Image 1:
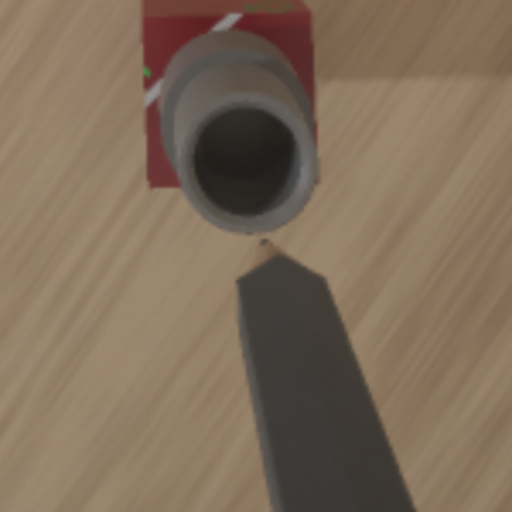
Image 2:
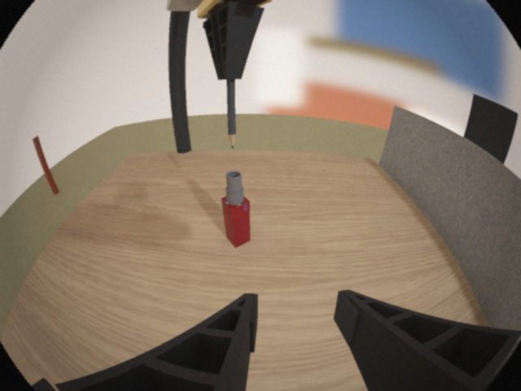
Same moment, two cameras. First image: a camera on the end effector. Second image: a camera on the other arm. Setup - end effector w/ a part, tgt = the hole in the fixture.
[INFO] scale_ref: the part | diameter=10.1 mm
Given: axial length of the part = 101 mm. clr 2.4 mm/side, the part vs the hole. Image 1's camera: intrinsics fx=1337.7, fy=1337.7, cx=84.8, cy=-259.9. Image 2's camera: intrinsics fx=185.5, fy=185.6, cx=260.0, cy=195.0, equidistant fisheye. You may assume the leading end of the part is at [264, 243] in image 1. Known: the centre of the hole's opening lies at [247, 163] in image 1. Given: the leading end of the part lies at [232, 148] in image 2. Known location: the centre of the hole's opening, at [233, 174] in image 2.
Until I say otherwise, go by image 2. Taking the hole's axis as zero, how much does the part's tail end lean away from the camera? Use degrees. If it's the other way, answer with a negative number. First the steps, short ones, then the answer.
If it were straight, the part would be seen about 69° from end-on
It's seen about 69° from end-on
Its tail end leans 69 - 69 = 0°
Answer: 0
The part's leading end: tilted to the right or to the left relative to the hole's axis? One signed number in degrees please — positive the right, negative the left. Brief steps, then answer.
Leading end at [232, 148]
50 mm back along its center line: [231, 105]
If it were straight, that would be at [231, 105]
The difference has a component of 0.1 px to the left
At about 0.96 px/mm, that's 0.1 / 0.96 = 0.1 mm
Its tail end leans asin(0.1 / 50) = 0° that way
Answer: 0
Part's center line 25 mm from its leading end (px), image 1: [289, 331]
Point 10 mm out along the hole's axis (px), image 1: [253, 184]
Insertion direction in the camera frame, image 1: [0.05, 0.05, 1.00]
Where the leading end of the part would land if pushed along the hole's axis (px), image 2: [233, 174]
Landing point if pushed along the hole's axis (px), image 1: [243, 163]
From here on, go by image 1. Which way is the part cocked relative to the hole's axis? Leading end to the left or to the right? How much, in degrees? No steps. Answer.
0 deg
